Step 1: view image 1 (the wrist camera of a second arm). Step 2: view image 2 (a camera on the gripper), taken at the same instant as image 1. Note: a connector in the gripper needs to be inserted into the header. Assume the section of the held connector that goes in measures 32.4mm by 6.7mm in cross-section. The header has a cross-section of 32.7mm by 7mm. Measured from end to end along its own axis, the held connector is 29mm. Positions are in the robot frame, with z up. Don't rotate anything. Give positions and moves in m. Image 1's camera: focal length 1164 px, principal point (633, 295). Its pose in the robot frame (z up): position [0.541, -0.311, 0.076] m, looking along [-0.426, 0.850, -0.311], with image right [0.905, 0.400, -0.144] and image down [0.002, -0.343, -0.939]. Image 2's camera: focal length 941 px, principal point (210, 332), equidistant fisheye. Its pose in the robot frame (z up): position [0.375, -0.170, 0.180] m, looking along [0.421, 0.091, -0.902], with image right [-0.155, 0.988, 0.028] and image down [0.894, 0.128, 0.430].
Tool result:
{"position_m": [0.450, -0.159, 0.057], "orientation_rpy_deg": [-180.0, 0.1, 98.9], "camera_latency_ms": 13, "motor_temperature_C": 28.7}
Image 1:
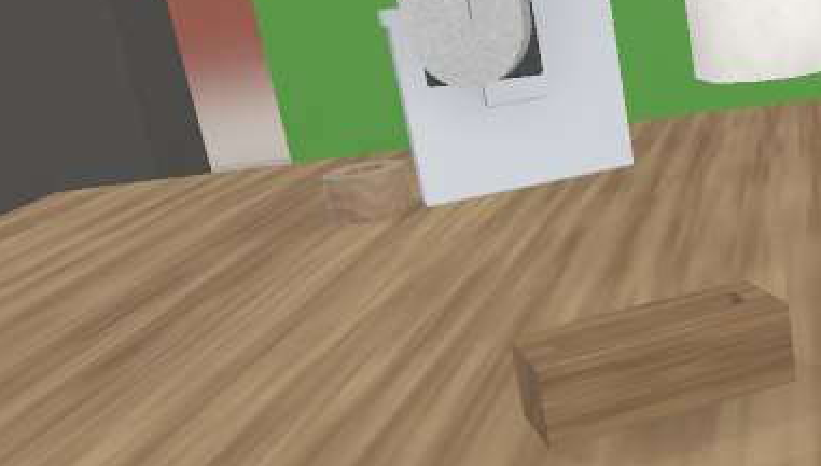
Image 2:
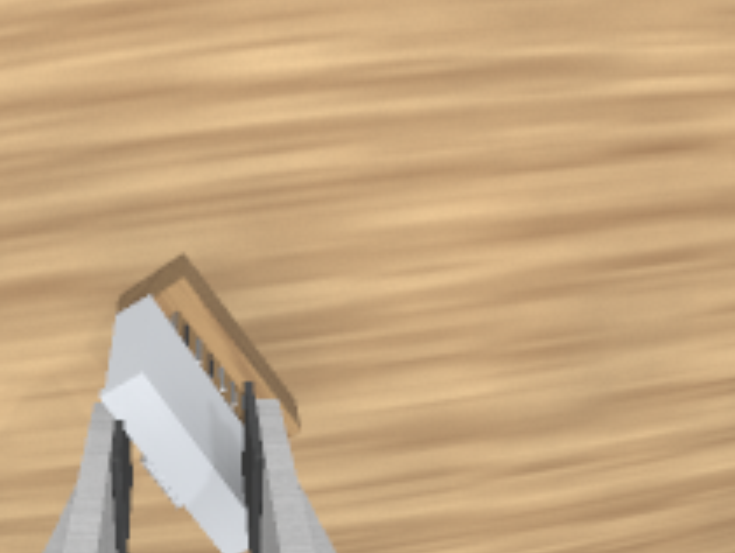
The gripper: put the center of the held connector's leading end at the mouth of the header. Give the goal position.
[0.463, -0.152, 0.032]

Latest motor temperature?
28.7 C

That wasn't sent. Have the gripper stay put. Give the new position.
[0.450, -0.159, 0.057]
